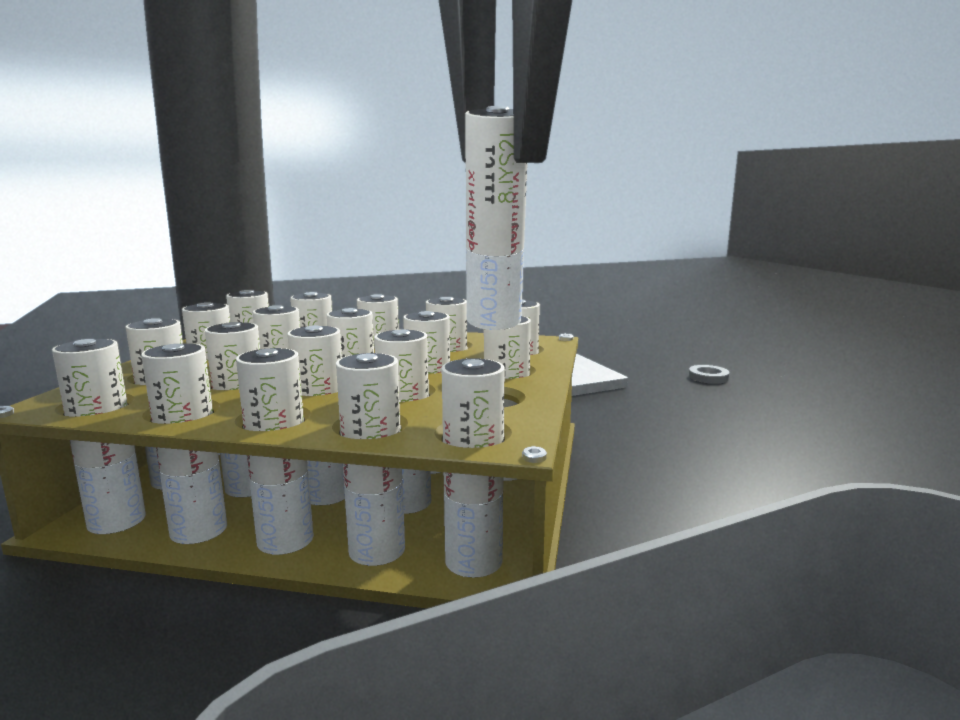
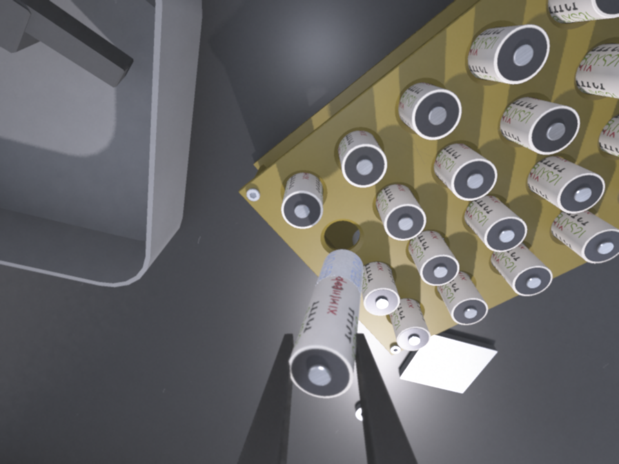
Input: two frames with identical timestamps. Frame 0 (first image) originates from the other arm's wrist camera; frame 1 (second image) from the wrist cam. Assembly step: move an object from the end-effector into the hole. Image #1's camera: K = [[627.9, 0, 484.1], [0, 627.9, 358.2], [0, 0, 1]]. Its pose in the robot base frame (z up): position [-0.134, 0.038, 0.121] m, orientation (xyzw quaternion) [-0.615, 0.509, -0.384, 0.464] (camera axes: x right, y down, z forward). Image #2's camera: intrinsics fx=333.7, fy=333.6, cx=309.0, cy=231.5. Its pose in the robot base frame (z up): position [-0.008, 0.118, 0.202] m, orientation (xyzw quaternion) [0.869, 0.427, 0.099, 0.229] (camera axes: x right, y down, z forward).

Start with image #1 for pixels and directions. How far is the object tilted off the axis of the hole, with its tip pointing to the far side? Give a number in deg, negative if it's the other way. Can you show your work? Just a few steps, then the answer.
If it were straight, the object would be seen about 78° from end-on
It's seen about 65° from end-on
Its rear end leans 78 - 65 = 13° to the near side, so its tip points to the far side
Answer: 13
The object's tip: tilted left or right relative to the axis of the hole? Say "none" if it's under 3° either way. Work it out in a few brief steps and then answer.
Tip at x=493, y=319
50 mm back along its center line: x=496, y=165
If it were straight, that would be at x=494, y=162
The difference has a component of 2.0 px right
At about 3.28 px/mm, that's 2.0 / 3.28 = 0.6 mm
Its rear end leans asin(0.6 / 50) = 1° that way, so its tip points left
Answer: none
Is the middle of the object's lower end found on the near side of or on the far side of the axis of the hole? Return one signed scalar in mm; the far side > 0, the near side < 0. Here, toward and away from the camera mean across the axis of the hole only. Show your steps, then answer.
Image #1: tip at x=493, y=319, hole at x=492, y=396
Image #2: tip at x=343, y=267, hole at x=342, y=238
Let g be the gap along the axis, d the offset away from image #1's camera, and s the offset to the right in image #1
s ≈ 0.4 mm
In image #1 it looks 25.8 mm out along the axis: 0.94 g + 0.33 d = 25.8
In image #2 it looks -1.3 mm across the axis (right is positive): 0.63 d - 0.78 s = -1.3
Solving: g = 28.0 mm, d = -1.6 mm
Answer: -1.6
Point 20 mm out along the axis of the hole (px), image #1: x=492, y=340
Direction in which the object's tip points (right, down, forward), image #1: [-0.01, 0.88, 0.48]
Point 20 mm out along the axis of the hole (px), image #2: x=344, y=259
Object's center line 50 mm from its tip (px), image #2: x=327, y=338
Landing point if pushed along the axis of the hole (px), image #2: x=339, y=237
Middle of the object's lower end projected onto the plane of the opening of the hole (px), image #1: x=493, y=397
